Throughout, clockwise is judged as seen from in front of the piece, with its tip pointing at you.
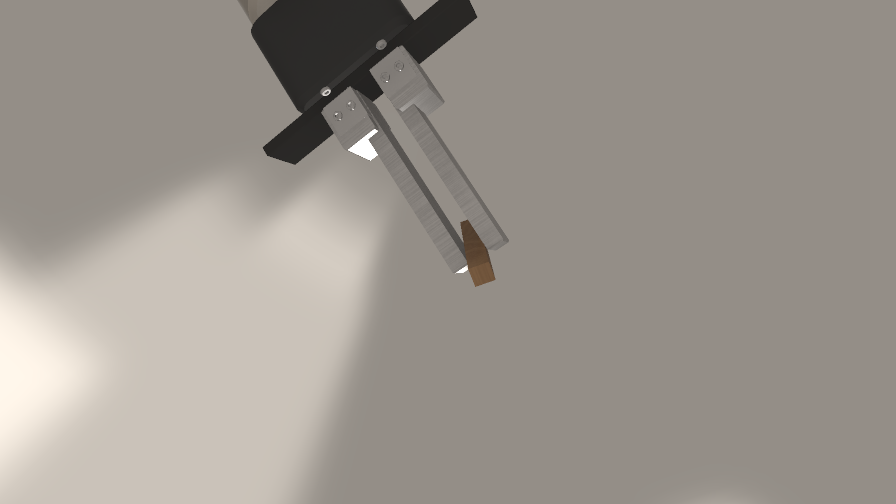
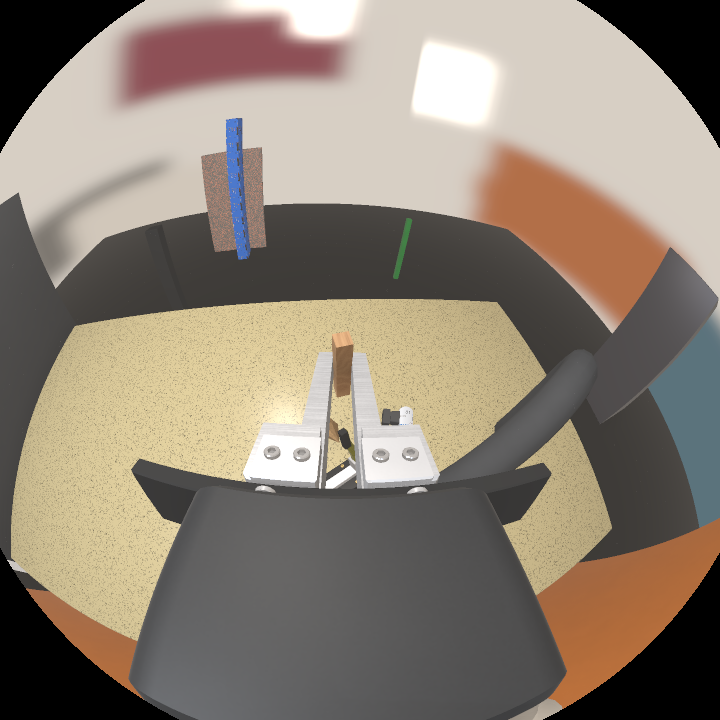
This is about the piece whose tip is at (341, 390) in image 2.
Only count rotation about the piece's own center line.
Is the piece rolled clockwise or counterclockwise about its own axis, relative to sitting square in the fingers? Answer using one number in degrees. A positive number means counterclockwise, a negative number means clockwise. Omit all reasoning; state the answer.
-16.0
